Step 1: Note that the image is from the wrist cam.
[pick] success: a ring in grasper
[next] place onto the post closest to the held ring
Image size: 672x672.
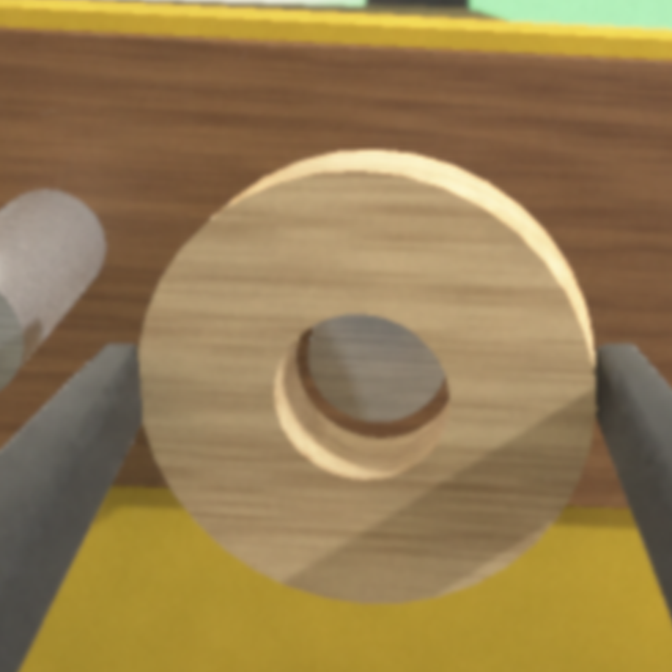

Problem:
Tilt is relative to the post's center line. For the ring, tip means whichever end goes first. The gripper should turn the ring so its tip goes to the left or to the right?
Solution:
So the tip goes to the left.
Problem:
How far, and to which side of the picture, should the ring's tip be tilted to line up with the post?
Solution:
7° to the left
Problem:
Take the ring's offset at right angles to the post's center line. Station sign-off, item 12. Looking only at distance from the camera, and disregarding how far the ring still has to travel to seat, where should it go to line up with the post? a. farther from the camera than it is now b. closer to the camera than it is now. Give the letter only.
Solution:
a
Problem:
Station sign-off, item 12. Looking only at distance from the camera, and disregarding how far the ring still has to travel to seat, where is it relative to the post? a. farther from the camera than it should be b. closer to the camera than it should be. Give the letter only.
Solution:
b
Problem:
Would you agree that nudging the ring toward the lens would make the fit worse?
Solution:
Yes
